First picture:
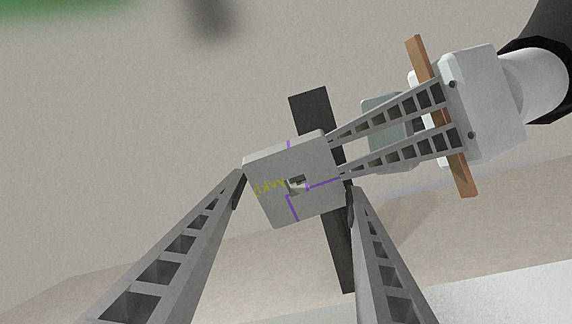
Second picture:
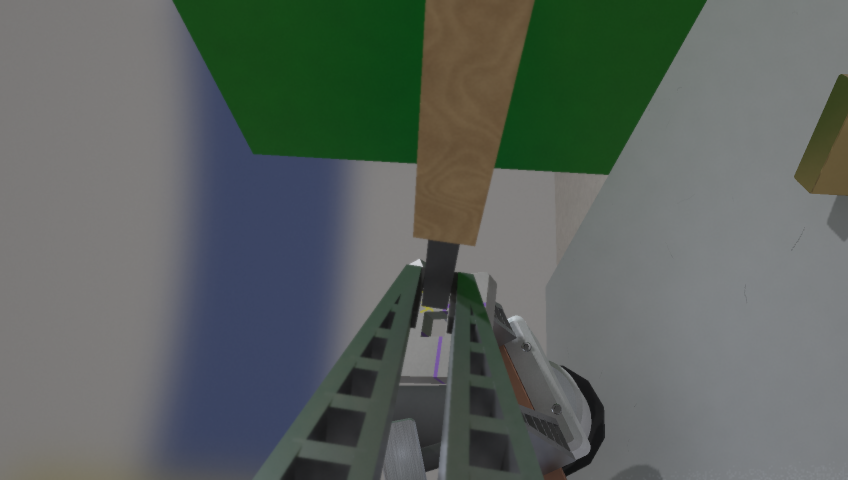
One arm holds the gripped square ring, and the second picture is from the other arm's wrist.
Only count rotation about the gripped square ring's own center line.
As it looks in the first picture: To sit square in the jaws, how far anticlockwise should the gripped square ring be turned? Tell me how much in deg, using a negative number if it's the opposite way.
-28
